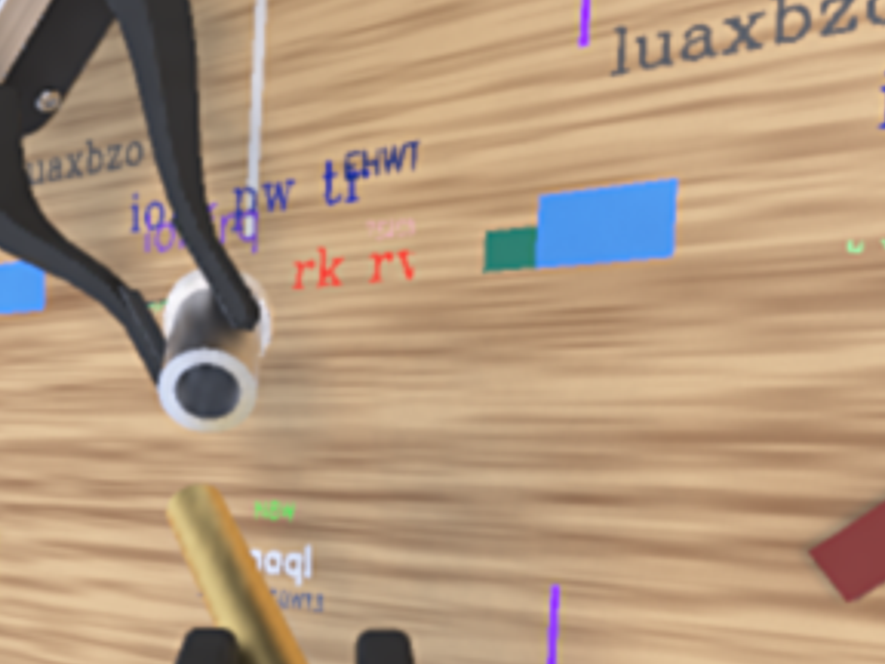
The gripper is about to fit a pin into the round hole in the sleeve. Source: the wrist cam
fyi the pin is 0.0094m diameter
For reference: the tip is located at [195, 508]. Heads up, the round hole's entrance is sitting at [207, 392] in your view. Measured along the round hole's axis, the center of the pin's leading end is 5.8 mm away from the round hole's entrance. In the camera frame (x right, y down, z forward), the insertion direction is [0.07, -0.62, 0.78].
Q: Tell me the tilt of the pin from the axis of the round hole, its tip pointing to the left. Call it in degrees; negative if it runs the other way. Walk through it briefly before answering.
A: Tip at [195, 508]
30 mm back along its center line: [255, 633]
If it were straight, that would be at [175, 642]
The difference has a component of 77.6 px to the right
At about 7.22 px/mm, that's 77.6 / 7.22 = 10.7 mm
Its rear end leans asin(10.7 / 30) = 21° that way, so its tip points to the left
So: +21
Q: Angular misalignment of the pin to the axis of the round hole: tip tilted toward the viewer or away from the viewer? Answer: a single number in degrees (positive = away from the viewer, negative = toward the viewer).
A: +4
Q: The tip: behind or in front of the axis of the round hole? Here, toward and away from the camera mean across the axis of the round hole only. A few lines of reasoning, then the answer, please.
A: Tip at [195, 508], round hole at [207, 392]
Gap along the axis ≈ 5.8 mm
Pushed straight in, it lands at [198, 486]
Its miss has a component of 94.2 px away from the viewer
Scale that way ≈ 5.22 px/mm
Offset = 94.2 / 5.22 = 18.0 mm
So: Behind
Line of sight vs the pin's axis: 40 degrees
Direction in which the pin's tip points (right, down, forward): [-0.30, -0.58, 0.76]
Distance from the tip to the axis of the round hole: 18.1 mm
